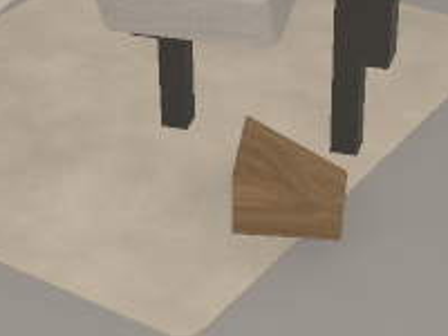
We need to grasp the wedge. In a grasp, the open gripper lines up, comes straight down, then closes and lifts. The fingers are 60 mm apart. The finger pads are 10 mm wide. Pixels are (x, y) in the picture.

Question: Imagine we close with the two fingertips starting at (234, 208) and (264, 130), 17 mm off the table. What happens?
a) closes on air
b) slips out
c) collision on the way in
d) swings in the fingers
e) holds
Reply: e
